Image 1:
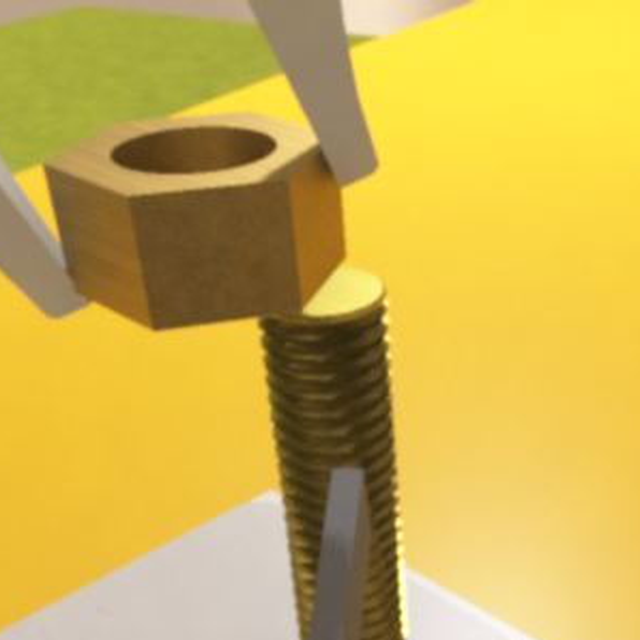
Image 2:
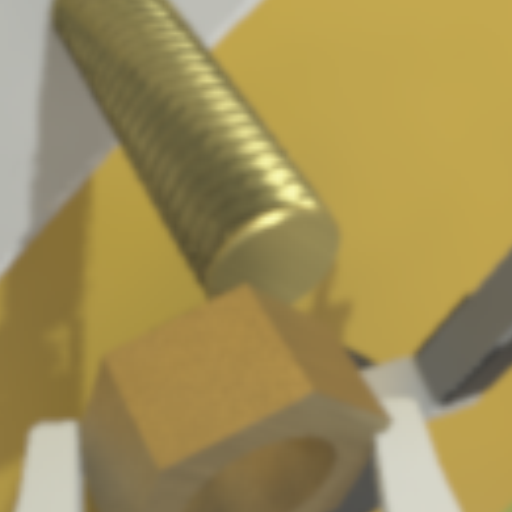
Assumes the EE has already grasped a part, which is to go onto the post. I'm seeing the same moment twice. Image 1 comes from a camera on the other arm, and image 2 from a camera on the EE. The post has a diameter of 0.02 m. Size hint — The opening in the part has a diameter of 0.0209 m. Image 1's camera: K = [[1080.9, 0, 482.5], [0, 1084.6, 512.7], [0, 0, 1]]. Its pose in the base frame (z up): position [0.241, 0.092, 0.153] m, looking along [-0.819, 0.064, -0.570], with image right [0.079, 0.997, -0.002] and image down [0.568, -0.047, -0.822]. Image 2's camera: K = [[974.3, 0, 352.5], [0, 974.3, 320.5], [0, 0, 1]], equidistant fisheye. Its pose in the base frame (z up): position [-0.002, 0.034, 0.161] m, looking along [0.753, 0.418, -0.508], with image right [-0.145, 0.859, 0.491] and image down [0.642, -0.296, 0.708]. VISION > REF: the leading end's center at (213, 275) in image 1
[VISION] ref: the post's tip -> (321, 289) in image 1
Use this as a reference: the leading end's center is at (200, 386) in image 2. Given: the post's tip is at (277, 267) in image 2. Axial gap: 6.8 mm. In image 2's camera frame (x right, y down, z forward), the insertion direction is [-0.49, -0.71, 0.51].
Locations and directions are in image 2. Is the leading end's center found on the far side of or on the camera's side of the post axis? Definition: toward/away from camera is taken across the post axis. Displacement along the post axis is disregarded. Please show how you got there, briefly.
Image 2: leading end at (200, 386), post at (277, 267)
Image 1: leading end at (213, 275), post at (321, 289)
Let g be the gap along the axis, d the offset away from image 2's camera, and s the offset to the right in image 2
s ≈ -16.3 mm
In image 2 it looks 7.2 mm out along the axis: 0.81 g + 0.58 d + 0.05 s = 7.2
In image 1 it looks 2.9 mm out along the axis: 0.92 g - 0.37 d + 0.12 s = 2.9
Solving: g = 6.9 mm, d = 4.1 mm
Answer: far side

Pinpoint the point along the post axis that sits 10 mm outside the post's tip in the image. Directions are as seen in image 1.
(315, 224)

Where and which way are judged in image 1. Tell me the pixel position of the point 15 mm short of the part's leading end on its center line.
(197, 164)

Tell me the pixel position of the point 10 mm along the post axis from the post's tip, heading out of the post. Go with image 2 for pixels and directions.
(314, 322)

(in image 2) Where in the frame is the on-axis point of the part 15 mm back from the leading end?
(252, 479)

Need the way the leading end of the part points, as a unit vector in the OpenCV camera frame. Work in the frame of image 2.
[-0.49, -0.71, 0.51]

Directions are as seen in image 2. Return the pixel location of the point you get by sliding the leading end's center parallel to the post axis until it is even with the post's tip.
(179, 348)

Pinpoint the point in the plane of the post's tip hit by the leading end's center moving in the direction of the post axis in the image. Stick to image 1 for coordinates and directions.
(221, 321)
